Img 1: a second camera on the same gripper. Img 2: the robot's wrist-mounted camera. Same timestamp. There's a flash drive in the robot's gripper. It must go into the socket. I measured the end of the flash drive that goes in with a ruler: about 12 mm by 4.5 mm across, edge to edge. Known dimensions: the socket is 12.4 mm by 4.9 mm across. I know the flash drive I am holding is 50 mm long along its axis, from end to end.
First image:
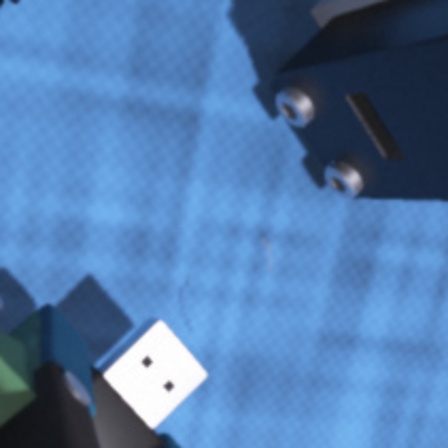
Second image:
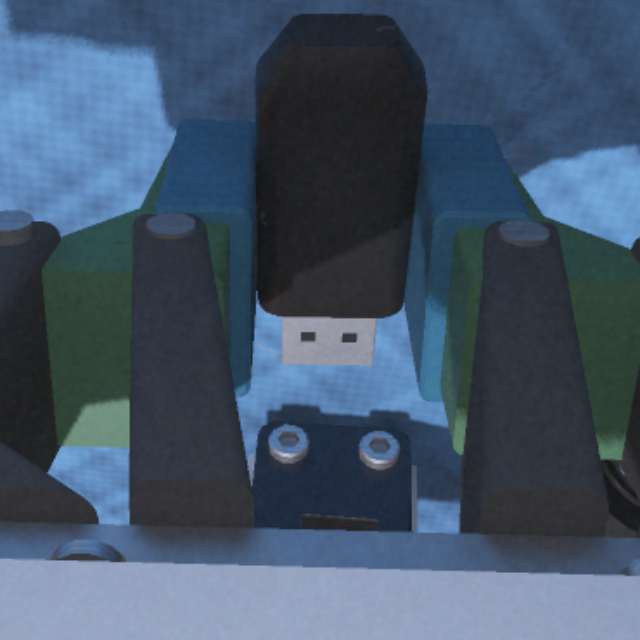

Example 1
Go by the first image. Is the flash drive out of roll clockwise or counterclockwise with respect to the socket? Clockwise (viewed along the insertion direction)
Counterclockwise
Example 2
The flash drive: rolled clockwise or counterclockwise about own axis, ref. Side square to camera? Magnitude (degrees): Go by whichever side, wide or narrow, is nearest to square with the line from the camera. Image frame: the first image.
Clockwise, 20.6°
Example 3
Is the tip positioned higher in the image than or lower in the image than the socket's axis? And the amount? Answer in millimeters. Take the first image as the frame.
Lower, 3.2 mm
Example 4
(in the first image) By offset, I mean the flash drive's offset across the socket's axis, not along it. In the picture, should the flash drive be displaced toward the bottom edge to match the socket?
No
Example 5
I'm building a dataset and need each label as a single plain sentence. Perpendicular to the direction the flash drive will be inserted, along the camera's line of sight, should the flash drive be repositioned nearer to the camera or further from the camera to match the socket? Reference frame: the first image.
It should be repositioned nearer to the camera.
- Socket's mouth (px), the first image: (375, 127)
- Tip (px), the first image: (180, 345)
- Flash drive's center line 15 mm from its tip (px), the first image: (109, 414)
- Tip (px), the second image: (327, 353)
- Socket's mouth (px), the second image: (338, 529)
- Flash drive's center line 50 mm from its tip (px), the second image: (342, 31)
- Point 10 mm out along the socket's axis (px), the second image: (341, 494)
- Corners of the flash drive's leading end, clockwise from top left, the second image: (282, 339), (371, 341), (373, 366), (281, 365)
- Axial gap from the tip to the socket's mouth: 42.9 mm
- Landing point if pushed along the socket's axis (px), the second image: (317, 529)
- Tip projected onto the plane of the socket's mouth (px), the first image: (387, 145)
